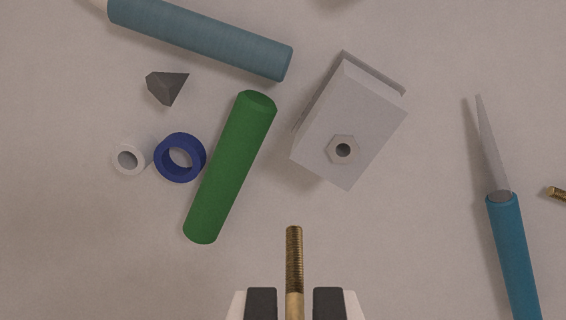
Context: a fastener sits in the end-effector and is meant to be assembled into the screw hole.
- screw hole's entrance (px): (343, 150)
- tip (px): (294, 229)
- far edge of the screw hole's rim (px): (342, 157)
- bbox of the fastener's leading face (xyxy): [285, 224, 302, 233]
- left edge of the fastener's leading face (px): (285, 229)
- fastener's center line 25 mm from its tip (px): (294, 314)
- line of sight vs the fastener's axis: 57°
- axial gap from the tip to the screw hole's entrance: 39.4 mm
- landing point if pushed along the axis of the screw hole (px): (305, 169)
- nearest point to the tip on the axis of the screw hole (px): (342, 207)

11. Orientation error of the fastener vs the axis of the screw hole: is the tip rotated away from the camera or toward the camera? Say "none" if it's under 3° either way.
toward

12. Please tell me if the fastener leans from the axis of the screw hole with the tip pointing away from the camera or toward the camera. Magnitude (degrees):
toward, 22°

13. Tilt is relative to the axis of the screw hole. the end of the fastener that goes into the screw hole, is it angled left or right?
left

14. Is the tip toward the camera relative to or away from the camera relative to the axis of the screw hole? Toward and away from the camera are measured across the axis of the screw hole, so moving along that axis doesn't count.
away

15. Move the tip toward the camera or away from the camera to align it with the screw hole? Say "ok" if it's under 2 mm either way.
toward
